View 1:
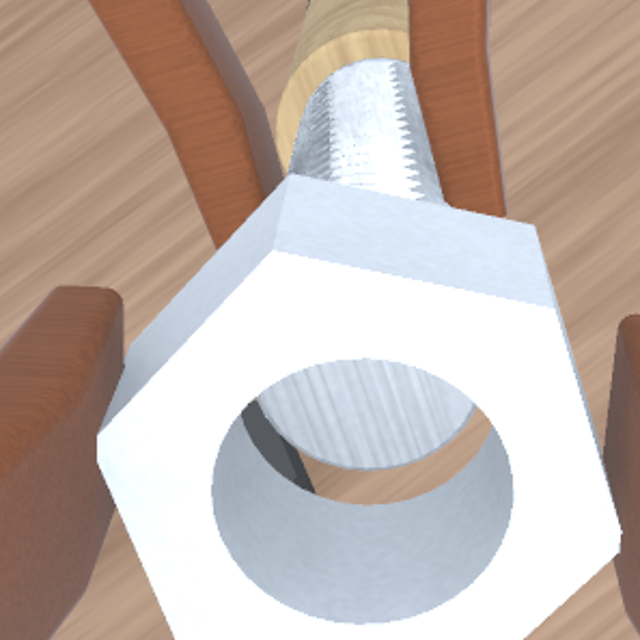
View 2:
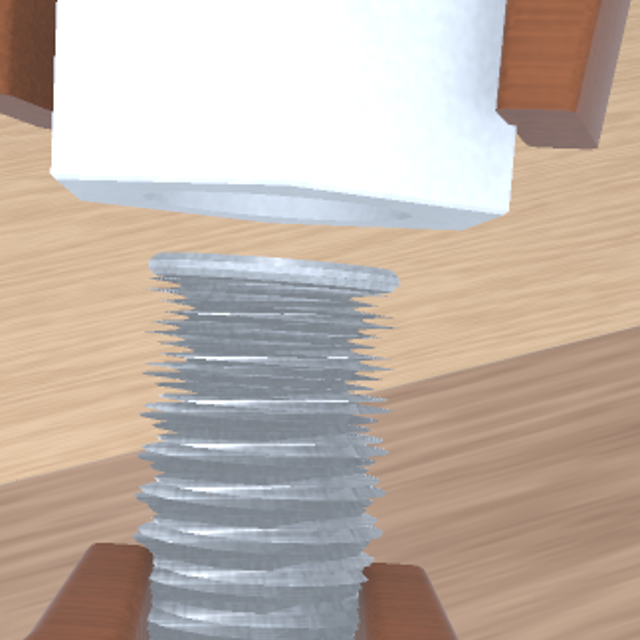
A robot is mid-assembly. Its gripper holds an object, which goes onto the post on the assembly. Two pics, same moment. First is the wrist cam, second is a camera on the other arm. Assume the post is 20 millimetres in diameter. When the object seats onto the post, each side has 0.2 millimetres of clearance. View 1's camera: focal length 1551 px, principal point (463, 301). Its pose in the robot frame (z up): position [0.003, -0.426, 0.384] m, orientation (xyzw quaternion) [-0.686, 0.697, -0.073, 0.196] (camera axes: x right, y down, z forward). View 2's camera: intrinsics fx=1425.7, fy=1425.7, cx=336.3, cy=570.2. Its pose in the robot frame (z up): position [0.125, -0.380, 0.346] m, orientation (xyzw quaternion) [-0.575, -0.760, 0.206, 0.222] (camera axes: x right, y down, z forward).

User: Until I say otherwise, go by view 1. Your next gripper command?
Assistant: It's lined up and straight, so guide it straight on.
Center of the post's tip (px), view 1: (368, 368)
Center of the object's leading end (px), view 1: (368, 389)
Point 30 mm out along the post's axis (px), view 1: (358, 565)
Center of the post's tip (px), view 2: (275, 263)
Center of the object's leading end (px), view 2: (277, 207)
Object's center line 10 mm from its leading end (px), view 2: (286, 70)
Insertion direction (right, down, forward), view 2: [-0.07, 0.98, 0.17]
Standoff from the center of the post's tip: 4.2 mm
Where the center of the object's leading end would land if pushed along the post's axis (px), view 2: (274, 262)
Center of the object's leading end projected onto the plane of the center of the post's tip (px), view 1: (369, 367)
